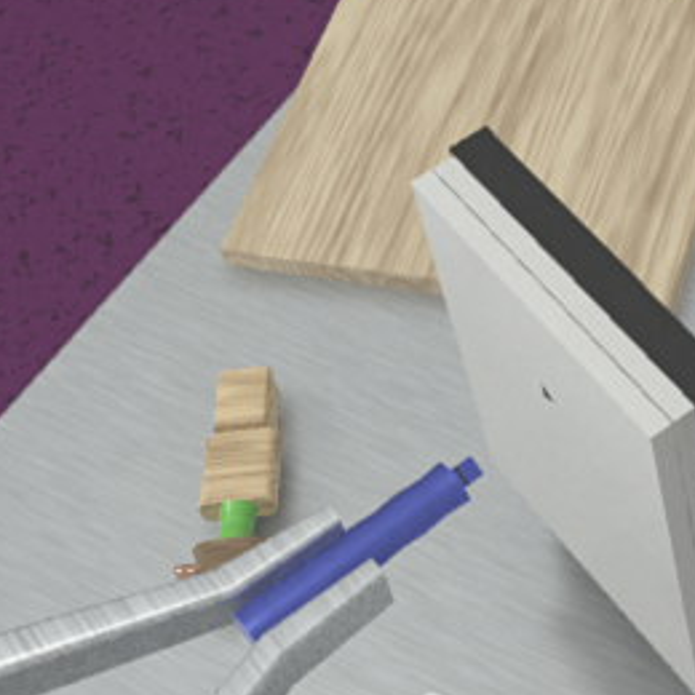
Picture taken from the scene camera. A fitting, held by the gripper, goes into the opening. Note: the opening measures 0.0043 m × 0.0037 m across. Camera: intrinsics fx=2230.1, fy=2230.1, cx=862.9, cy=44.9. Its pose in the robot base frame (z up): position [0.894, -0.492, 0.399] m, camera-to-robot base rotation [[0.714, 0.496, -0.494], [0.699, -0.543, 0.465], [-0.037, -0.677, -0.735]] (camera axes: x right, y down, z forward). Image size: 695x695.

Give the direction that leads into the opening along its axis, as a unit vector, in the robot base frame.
[0.09, 1.00, 0.00]
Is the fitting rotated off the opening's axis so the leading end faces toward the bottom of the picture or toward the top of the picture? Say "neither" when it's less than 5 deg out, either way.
neither
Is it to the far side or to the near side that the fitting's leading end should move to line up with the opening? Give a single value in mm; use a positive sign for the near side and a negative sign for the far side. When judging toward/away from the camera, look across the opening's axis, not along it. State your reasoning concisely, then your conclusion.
Leading end at [476, 465], opening at [546, 393]
Gap along the axis ≈ 17.7 mm
Pushed straight in, it lands at [562, 406]
Its miss has a component of 6.6 px to the near side
Scale that way ≈ 1.36 px/mm
Offset = 6.6 / 1.36 = 4.9 mm
Answer: -4.9
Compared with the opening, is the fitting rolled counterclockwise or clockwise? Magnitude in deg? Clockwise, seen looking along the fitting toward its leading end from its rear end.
Can't tell exactly from this view: somewhere between 28 deg clockwise and 25 deg counterclockwise. I'd look again from closer, or from another side.
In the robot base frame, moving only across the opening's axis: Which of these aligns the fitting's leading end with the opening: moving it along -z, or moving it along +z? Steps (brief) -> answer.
Move toward the bottom of the picture ≈ -3.3 mm, along [0.84, -0.08, -0.54]
Move to the far side ≈ 4.9 mm, along [-0.54, 0.05, -0.84]
z: -3.3 × -0.54 + 4.9 × -0.84 = -2.3 mm
Answer: -z
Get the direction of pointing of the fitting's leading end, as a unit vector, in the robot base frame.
[0.04, 1.00, -0.03]
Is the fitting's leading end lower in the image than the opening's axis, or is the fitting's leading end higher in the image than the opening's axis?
lower
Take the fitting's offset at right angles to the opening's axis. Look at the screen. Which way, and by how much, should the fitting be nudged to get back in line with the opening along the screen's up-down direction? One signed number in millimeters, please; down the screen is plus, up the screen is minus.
-3.3 mm
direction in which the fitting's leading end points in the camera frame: [0.72, -0.50, 0.47]
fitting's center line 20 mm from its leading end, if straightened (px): [374, 535]
